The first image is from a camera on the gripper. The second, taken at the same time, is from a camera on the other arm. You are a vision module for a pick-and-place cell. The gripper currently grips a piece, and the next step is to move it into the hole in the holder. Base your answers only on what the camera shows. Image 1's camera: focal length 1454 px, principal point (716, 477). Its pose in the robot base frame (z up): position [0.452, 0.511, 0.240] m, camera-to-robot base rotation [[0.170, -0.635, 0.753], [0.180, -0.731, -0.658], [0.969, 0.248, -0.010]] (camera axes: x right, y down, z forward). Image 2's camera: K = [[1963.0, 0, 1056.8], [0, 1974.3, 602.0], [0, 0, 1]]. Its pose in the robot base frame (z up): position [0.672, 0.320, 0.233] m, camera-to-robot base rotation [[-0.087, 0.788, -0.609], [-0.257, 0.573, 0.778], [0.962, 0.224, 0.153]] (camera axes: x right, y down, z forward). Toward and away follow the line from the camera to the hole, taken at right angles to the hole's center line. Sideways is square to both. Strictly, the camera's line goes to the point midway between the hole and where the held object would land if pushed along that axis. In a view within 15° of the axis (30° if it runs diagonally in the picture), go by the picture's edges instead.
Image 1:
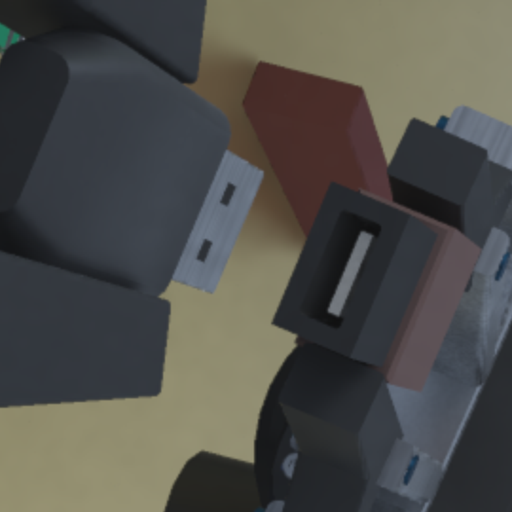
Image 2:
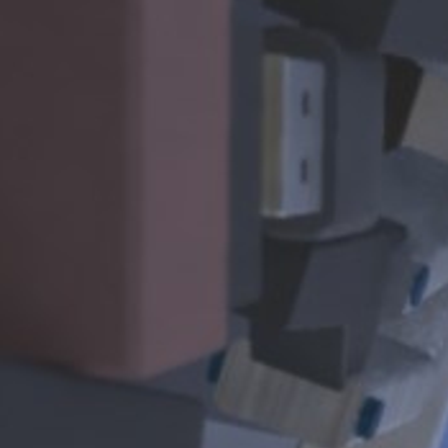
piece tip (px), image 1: (217, 224)
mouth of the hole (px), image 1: (340, 269)
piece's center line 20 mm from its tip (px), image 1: (118, 177)
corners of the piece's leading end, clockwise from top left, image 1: (221, 153), (266, 172), (214, 295), (169, 275)
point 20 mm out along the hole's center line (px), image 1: (278, 238)
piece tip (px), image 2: (256, 134)
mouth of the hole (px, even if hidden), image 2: (183, 157)
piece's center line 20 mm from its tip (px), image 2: (317, 134)
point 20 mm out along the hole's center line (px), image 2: (265, 153)
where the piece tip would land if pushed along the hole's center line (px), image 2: (140, 134)
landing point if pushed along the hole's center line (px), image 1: (315, 269)

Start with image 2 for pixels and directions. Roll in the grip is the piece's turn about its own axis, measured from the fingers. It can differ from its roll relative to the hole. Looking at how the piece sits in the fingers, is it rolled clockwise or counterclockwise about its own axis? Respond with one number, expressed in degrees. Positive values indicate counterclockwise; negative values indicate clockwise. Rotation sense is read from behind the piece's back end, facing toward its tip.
-16.3

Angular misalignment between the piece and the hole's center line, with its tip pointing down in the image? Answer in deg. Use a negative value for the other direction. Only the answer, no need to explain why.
-0.2

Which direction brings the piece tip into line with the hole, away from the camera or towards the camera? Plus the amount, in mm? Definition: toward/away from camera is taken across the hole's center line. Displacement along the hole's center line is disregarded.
2 mm towards

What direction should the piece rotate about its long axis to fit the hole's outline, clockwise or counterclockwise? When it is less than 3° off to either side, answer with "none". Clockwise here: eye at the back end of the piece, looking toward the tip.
none

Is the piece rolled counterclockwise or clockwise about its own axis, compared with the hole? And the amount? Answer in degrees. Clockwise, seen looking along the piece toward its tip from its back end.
0.0°

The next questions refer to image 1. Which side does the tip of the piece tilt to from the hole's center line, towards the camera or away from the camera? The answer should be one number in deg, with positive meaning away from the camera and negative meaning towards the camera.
0.0
